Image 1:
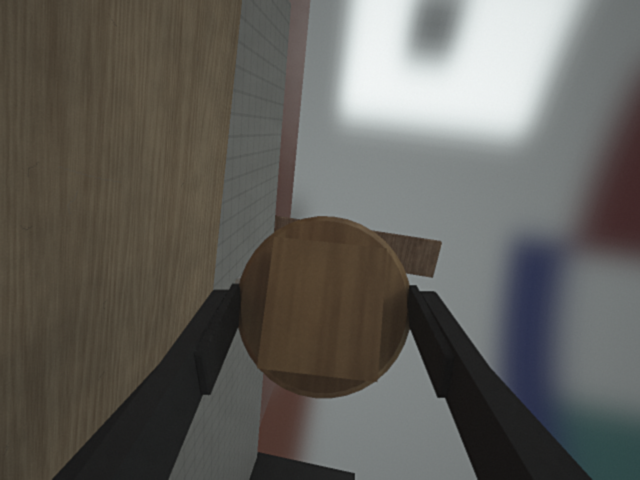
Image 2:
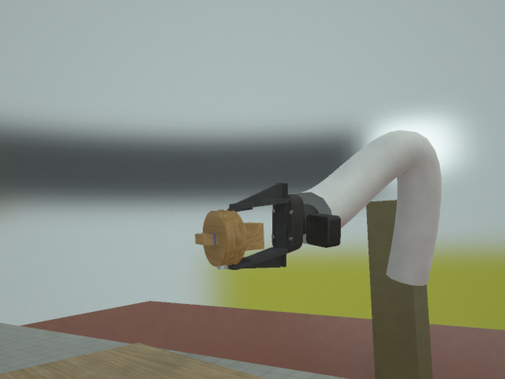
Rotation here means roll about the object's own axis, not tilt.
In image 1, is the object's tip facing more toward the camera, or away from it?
away
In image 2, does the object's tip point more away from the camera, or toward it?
toward
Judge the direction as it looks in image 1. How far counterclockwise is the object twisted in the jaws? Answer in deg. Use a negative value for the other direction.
-6
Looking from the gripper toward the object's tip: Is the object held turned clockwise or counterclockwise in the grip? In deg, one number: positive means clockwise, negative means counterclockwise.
+6
